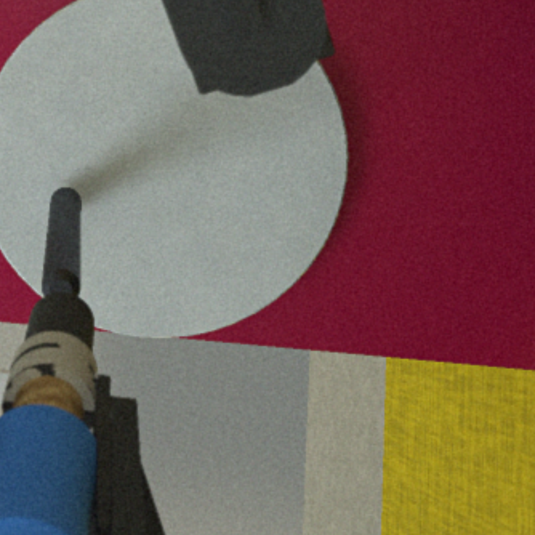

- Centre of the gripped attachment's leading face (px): (62, 322)
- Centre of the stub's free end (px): (60, 290)
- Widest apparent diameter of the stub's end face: 23 px
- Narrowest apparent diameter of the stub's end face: 21 px
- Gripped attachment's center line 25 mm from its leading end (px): (52, 381)
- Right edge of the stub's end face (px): (72, 291)
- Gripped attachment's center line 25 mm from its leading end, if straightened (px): (59, 380)
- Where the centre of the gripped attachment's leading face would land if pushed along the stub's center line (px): (63, 284)
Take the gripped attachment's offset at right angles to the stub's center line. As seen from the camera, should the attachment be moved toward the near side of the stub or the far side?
far
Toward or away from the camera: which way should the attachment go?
Away from the camera
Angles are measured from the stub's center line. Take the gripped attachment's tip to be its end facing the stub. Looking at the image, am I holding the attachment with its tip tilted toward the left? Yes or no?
No
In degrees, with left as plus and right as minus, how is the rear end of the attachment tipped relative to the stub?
+2°
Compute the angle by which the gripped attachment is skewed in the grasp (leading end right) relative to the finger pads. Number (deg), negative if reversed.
2
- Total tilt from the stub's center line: 2°
